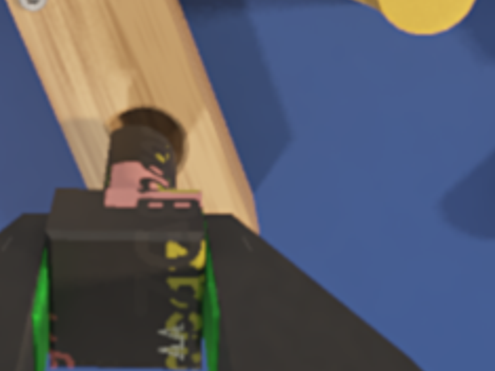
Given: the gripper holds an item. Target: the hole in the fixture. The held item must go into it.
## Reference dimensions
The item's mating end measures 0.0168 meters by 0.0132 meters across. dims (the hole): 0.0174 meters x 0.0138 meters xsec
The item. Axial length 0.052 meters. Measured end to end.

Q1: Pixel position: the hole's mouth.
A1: (143, 147)

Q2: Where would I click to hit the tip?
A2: (134, 162)

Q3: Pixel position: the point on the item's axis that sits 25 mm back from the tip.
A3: (130, 220)

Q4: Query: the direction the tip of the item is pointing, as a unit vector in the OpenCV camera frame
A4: [0.03, -0.29, 0.96]

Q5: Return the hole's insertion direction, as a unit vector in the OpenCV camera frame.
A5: [0.04, -0.29, 0.96]

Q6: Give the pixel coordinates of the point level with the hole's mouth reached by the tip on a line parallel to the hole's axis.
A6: (136, 144)

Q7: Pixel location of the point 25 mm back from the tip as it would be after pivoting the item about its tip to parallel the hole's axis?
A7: (129, 220)

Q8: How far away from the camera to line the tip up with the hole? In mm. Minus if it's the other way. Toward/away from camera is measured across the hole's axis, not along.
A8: 0.5

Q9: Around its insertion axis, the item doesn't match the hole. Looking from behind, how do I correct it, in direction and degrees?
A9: Counter-clockwise by 21°
